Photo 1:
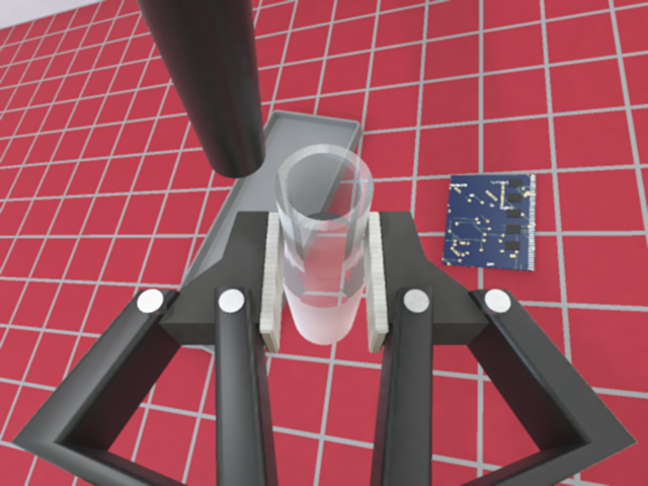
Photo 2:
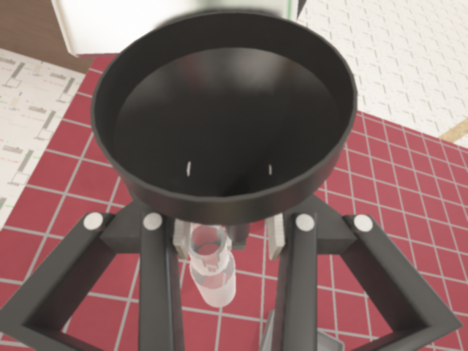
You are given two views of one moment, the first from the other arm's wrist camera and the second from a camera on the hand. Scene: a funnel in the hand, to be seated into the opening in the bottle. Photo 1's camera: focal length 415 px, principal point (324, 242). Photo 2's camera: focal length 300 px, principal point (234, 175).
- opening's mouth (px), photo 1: (324, 185)
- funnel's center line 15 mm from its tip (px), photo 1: (220, 91)
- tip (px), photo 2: (238, 231)
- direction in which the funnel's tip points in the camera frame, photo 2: [0.05, 0.53, 0.85]
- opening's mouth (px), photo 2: (205, 239)
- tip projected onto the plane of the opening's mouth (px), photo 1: (246, 182)
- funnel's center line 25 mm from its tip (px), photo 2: (235, 206)
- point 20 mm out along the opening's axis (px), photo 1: (324, 118)
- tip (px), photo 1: (236, 153)
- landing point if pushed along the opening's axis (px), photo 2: (238, 239)
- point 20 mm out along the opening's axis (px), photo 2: (201, 222)
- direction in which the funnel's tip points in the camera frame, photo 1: [-0.04, 0.38, 0.92]
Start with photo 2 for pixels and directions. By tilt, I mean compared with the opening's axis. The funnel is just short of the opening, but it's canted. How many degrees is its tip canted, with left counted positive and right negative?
-2°
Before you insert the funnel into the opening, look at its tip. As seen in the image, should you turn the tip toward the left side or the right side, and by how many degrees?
The left side, 2 degrees
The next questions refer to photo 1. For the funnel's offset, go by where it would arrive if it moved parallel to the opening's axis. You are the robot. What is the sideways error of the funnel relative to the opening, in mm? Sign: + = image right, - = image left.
-14.8 mm
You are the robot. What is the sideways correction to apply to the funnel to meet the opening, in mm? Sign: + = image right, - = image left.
+14.8 mm
